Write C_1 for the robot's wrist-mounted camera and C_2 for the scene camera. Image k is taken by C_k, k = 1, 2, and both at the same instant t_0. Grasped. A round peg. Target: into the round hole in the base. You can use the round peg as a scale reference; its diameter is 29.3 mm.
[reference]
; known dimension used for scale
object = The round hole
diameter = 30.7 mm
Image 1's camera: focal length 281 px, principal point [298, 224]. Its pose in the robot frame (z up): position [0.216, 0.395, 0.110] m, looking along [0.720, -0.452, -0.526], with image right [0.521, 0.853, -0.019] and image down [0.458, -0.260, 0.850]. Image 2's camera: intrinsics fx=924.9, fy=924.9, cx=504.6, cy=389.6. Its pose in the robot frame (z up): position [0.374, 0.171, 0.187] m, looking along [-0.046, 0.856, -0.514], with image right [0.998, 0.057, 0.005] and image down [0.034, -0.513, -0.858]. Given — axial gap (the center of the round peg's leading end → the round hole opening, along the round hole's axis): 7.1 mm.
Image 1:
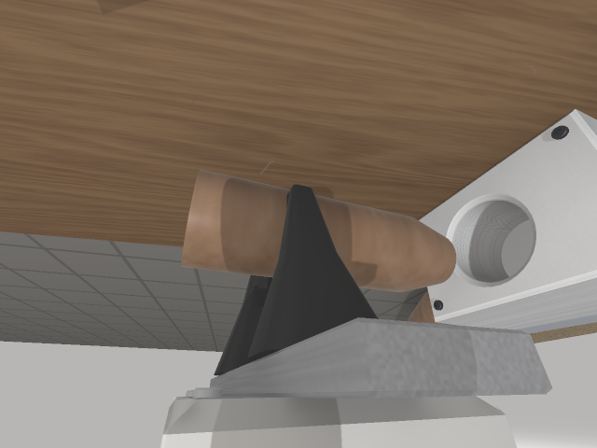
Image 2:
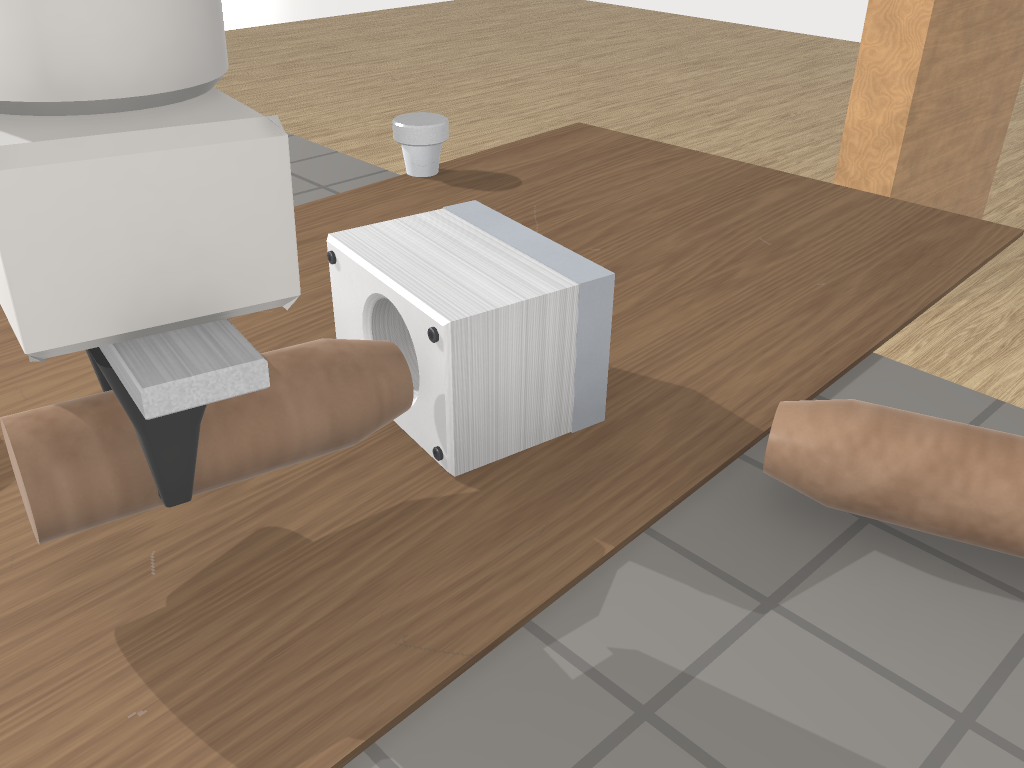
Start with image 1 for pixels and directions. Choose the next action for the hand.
Shift the round peg 11.7 mm toward the top of the picture and 12.5 mm to the near side. Then slide it straight in.
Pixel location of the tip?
[435, 259]
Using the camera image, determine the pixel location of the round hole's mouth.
[483, 239]
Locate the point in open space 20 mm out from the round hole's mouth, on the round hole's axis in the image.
[441, 228]
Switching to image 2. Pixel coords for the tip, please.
[395, 376]
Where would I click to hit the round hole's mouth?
[389, 351]
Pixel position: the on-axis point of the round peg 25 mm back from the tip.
[309, 400]
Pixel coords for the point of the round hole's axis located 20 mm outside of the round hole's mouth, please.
[326, 370]
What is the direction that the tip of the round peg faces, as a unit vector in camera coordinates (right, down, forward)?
[0.83, -0.25, 0.50]
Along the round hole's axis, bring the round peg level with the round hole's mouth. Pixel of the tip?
[418, 369]
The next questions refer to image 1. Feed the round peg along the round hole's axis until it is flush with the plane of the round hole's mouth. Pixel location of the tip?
[448, 262]
